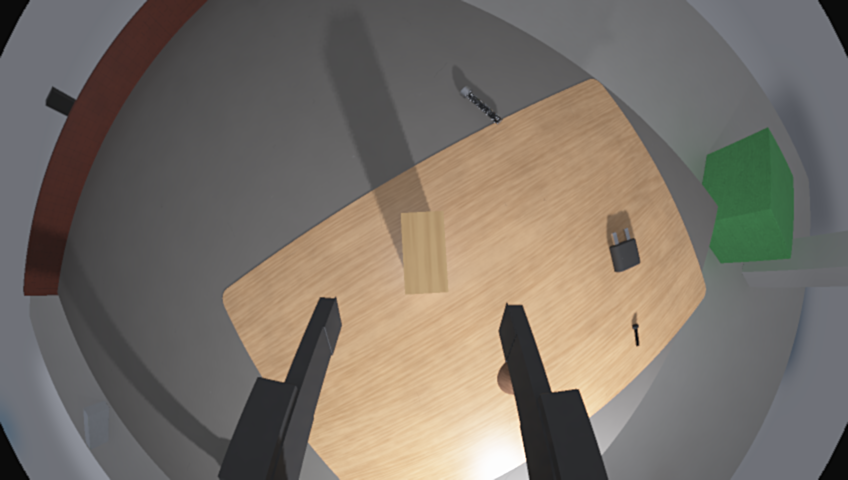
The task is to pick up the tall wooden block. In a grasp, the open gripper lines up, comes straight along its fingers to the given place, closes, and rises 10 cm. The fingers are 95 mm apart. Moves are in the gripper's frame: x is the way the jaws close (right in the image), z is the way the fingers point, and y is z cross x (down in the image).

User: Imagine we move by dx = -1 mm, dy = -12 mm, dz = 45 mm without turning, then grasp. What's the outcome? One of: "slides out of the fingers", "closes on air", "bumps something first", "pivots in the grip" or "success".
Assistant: closes on air
